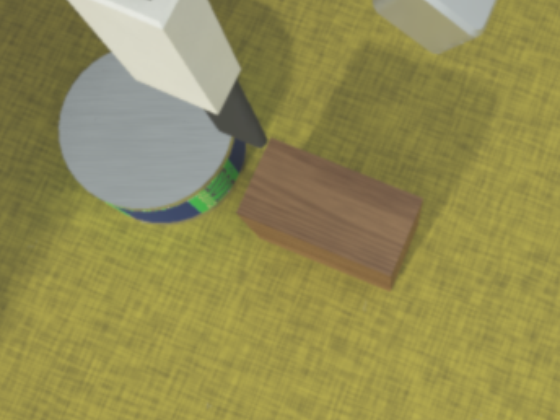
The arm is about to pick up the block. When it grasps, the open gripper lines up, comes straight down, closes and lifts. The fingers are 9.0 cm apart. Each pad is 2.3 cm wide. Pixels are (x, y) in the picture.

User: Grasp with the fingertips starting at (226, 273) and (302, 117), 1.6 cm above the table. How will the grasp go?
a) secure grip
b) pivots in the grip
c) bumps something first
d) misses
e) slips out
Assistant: a
